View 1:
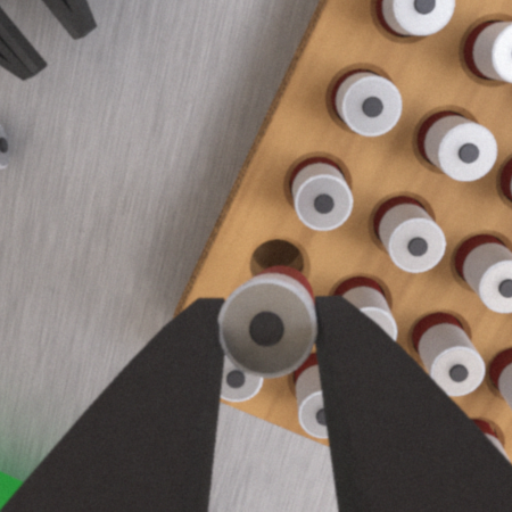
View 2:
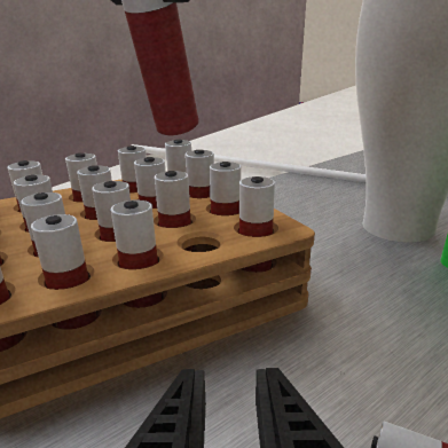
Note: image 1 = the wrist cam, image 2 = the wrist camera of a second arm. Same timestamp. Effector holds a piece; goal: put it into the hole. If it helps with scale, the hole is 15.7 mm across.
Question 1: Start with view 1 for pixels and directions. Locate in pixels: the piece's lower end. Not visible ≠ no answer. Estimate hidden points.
[280, 298]
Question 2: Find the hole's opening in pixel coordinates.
[277, 267]
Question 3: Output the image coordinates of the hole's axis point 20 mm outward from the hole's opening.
[278, 293]
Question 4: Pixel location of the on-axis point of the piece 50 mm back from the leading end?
[266, 328]
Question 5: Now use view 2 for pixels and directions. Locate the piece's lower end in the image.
[177, 125]
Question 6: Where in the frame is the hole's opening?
[200, 241]
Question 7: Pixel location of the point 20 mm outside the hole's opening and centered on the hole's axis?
[198, 193]
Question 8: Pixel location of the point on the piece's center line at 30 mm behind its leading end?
[154, 24]
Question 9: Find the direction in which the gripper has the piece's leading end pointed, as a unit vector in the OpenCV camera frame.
[0.14, 0.68, 0.72]
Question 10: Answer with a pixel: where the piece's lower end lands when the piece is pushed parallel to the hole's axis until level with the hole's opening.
[186, 249]
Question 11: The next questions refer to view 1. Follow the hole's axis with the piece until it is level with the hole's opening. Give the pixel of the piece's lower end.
[277, 237]
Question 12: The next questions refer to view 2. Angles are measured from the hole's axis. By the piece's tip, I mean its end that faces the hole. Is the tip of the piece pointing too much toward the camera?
No
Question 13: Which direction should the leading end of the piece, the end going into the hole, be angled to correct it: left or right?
left
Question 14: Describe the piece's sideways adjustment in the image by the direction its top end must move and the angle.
Right, 8°
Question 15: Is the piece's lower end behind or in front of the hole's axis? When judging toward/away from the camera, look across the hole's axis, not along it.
In front
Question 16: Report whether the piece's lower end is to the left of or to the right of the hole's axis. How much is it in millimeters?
Left, 5.8 mm
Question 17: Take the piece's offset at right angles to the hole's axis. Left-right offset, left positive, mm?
5.8 mm
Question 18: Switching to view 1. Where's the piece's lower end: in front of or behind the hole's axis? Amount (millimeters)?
In front, 8.9 mm
